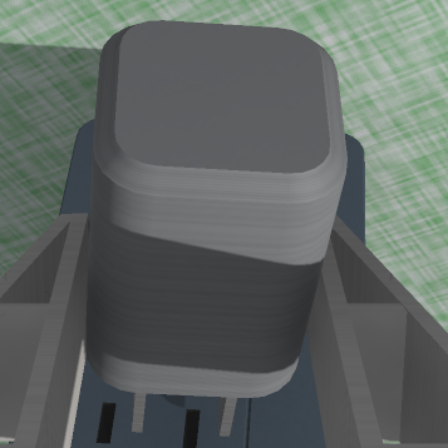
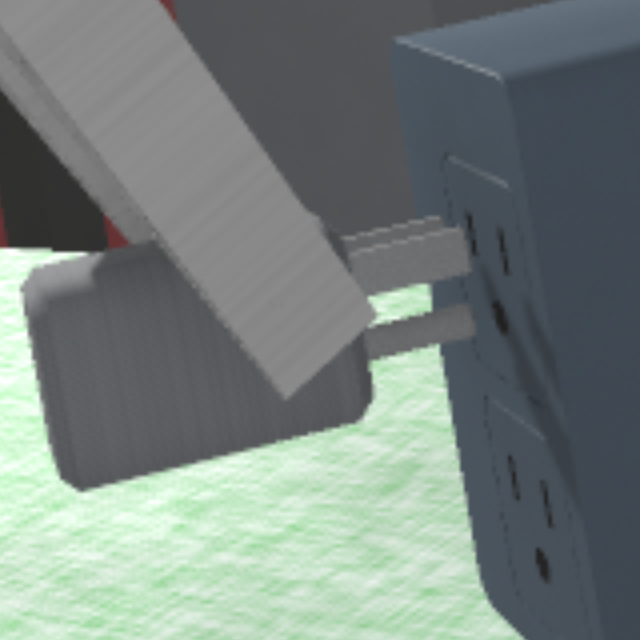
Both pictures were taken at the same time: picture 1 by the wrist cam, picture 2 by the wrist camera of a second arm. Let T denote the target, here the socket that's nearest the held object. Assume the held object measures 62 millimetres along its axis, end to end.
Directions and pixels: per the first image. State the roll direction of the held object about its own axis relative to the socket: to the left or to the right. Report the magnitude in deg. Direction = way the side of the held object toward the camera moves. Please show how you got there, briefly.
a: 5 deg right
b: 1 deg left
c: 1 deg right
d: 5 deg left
Across its tip, its midline runs from [133, 383] to [228, 388]
Matched to the socket, that would run from [134, 380] to [228, 391]
So it's rolled about 5° to the right
=> a
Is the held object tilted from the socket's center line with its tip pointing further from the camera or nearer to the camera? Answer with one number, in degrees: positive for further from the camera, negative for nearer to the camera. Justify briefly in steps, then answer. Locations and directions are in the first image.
Tip at [181, 386]
50 mm back along its center line: [212, 162]
If it were straight, that would be at [177, 159]
The difference has a component of 2.4 px nearer to the camera
At about 6.07 px/mm, that's 2.4 / 6.07 = 0.4 mm
Its back end leans asin(0.4 / 50) = 0° that way
=> 0
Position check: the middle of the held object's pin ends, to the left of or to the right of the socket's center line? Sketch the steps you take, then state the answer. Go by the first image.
Tip at [181, 386], socket at [152, 396]
Gap along the axis ≈ 2.9 mm
Pushed straight in, it lands at [181, 396]
Its miss has a component of 28.6 px to the right
Scale that way ≈ 6.61 px/mm
Offset = 28.6 / 6.61 = 4.3 mm
=> Right
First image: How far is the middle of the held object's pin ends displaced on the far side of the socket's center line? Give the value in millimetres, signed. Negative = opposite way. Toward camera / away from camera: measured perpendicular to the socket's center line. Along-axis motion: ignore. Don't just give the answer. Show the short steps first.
The first image: tip at [181, 386], socket at [152, 396]
The second image: tip at [464, 278], socket at [493, 277]
Let g be the gap along the axis, d the offset away from the first image's camera, and s the offset to the right in the first image
s ≈ 4.3 mm
In the first image it looks 1.3 mm out along the axis: 0.53 g + 0.85 d - 0.02 s = 1.3
In the second image it looks 4.1 mm out along the axis: 0.95 g + 0.05 d + 0.3 s = 4.1
Solving: g = 3.0 mm, d = -0.2 mm
=> -0.2
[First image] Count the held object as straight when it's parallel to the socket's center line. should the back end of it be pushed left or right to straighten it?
left
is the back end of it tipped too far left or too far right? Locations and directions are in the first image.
right
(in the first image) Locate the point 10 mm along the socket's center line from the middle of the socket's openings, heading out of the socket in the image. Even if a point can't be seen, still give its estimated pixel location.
[150, 359]
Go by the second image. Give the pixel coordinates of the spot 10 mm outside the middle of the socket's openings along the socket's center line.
[428, 294]
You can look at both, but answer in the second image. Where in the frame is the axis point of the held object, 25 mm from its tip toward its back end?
[296, 318]
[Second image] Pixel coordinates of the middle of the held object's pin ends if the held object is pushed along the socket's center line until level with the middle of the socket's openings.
[482, 273]
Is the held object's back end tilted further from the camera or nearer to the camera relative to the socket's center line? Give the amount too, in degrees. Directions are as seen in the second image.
5 deg further
